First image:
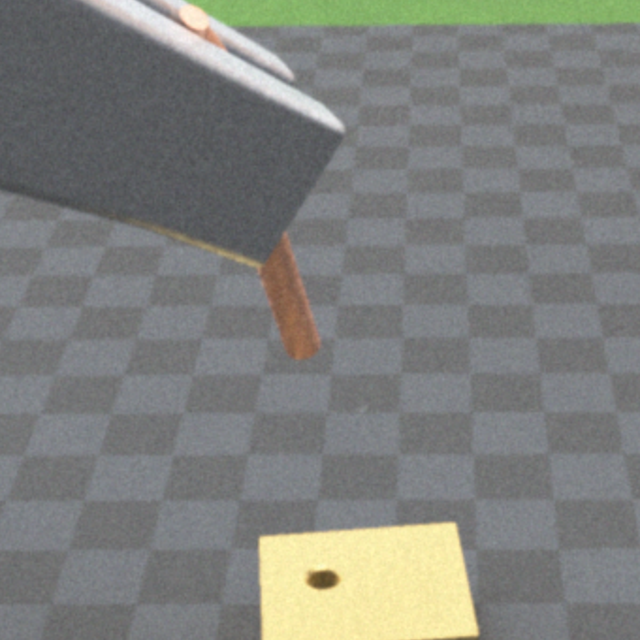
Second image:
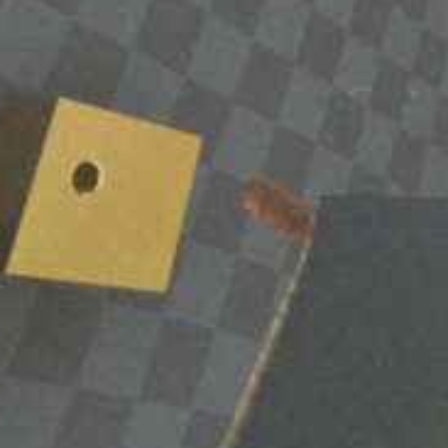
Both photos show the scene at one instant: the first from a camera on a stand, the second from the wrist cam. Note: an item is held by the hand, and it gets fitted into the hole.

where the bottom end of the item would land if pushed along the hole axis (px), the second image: (88, 174)

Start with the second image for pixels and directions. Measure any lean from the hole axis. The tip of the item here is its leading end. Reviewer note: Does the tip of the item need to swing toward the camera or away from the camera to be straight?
The tip needs to swing 12° toward the camera.

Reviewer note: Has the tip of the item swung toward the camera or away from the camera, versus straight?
The tip has swung 12° away from the camera.

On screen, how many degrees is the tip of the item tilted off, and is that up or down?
16°, up

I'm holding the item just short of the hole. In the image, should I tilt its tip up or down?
Down
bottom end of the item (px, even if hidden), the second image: (254, 190)
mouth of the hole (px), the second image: (88, 177)
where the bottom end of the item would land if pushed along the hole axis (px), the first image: (321, 575)
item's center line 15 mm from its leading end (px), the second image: (299, 222)

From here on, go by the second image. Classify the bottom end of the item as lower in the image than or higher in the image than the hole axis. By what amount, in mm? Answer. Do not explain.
higher, 0.7 mm
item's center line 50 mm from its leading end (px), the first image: (215, 81)
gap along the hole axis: 47.3 mm
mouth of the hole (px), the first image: (323, 577)
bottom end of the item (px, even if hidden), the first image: (303, 348)
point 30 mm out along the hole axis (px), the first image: (312, 441)
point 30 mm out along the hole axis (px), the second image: (187, 187)
